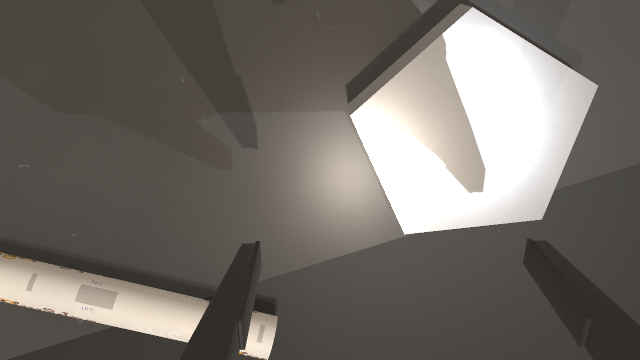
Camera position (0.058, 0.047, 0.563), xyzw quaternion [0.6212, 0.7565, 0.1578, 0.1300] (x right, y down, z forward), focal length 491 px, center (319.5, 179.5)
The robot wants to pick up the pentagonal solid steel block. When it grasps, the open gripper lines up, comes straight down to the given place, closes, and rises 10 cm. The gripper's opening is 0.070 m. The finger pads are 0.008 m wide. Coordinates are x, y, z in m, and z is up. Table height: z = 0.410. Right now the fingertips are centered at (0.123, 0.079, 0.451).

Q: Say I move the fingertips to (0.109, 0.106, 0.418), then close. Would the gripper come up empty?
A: No.
